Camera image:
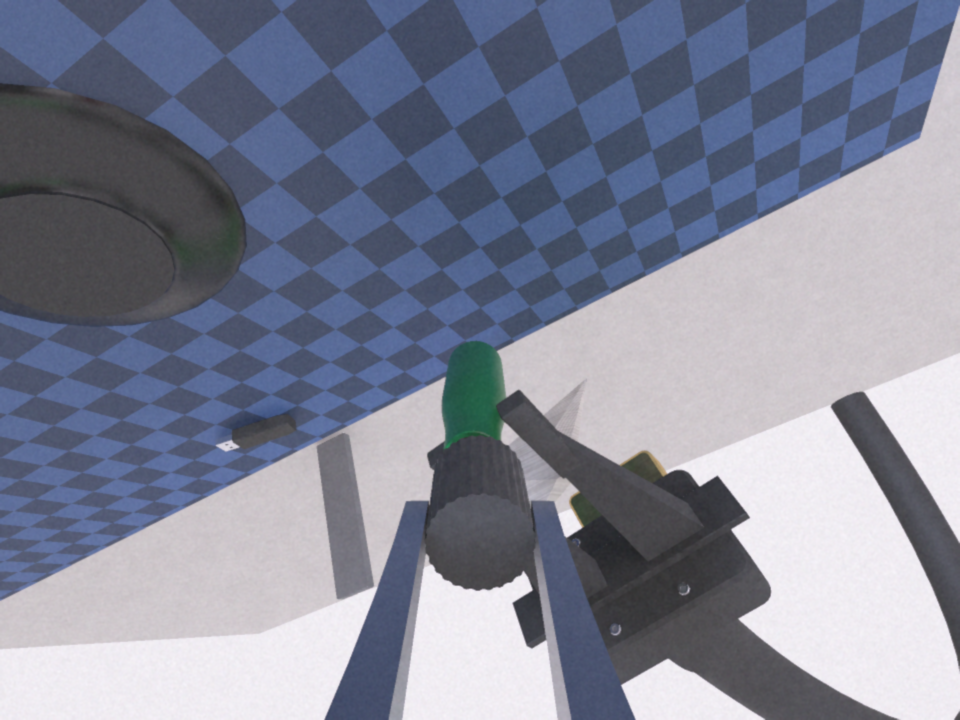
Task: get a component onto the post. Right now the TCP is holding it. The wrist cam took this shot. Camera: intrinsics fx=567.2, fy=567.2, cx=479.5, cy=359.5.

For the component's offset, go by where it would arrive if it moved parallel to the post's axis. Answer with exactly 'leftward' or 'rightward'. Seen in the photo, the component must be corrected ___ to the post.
leftward
